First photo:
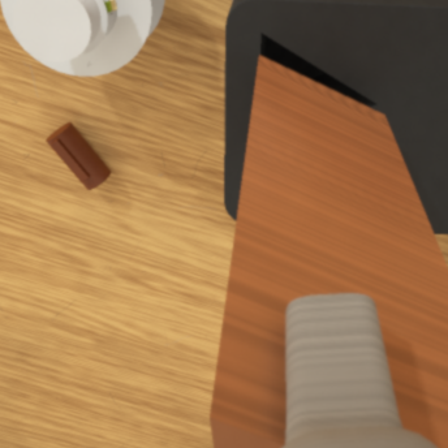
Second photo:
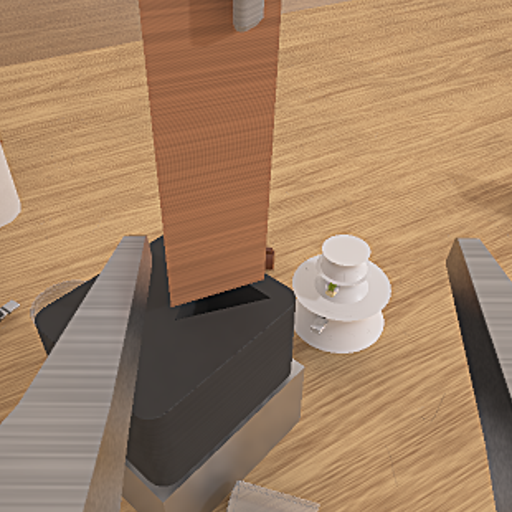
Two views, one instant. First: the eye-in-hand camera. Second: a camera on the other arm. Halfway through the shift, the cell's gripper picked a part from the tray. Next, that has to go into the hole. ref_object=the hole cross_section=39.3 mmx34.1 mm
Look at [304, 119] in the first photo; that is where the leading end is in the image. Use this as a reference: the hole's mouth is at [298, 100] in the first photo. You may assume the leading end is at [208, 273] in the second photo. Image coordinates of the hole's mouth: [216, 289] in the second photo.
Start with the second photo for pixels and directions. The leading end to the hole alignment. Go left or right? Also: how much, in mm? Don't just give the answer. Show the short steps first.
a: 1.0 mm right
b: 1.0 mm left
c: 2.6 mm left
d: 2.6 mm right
Leading end at [208, 273], hole at [216, 289]
Gap along the axis ≈ 8.8 mm
Pushed straight in, it lands at [210, 289]
Its miss has a component of 6.3 px left
Scale that way ≈ 2.46 px/mm
Offset = 6.3 / 2.46 = 2.6 mm
Answer: d

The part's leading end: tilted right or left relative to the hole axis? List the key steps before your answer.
Leading end at [208, 273]
50 mm back along its center line: [205, 169]
If it were straight, that would be at [200, 165]
The difference has a component of 4.4 px right
At about 2.98 px/mm, that's 4.4 / 2.98 = 1.5 mm
Its tail end leans asin(1.5 / 50) = 2° that way, so its leading end points left
Answer: Left

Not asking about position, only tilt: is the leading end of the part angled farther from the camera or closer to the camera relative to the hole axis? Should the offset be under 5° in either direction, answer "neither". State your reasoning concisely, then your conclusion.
If it were straight, the part would be seen about 47° from end-on
It's seen about 45° from end-on
Its tail end leans 47 - 45 = 2° closer to the camera, so its leading end points farther from the camera
Answer: neither

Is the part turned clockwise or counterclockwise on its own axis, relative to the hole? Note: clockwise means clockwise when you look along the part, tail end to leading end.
Counterclockwise
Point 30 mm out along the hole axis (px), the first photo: [299, 147]
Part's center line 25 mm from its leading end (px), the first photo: [307, 157]
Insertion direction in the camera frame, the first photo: [0.02, -0.42, 0.91]
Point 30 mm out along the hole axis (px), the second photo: [212, 232]
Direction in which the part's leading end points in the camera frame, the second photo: [-0.04, 0.71, 0.70]
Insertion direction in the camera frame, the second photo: [-0.01, 0.74, 0.67]
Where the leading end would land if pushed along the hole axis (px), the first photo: [303, 107]
